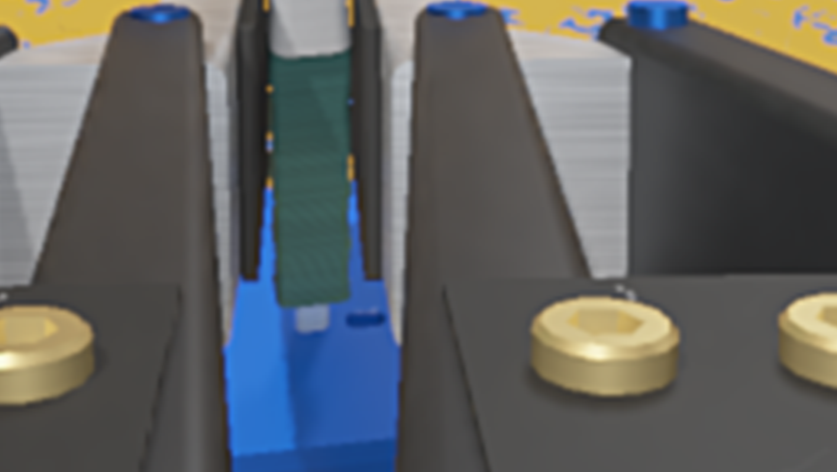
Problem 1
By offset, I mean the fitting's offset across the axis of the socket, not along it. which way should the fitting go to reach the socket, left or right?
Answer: right
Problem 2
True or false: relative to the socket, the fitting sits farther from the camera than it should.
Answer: False
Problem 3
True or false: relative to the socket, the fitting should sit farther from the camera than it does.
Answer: True
